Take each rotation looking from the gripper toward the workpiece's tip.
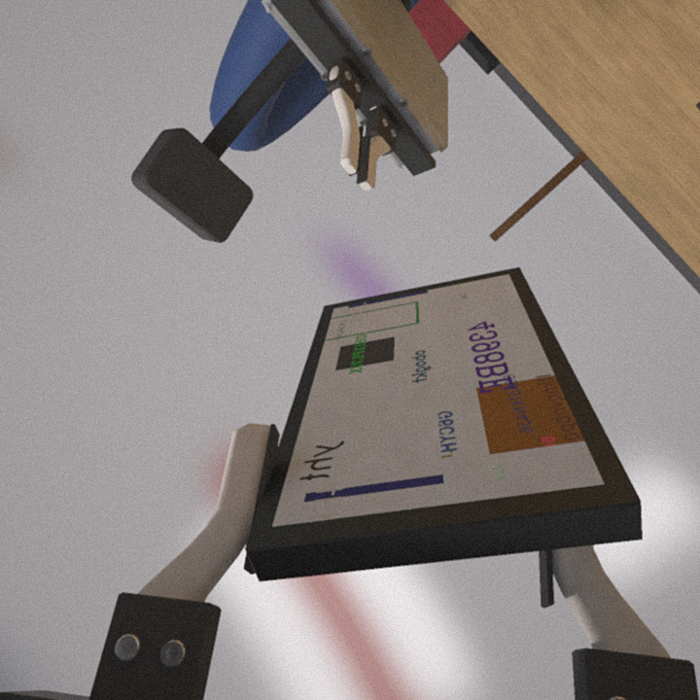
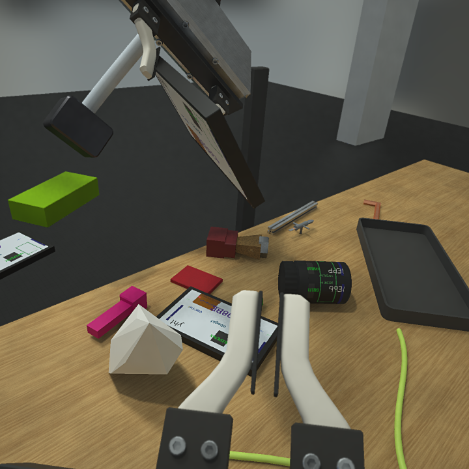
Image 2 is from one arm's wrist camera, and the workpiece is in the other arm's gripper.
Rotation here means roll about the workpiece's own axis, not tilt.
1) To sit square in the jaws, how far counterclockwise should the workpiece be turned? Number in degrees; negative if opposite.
-15
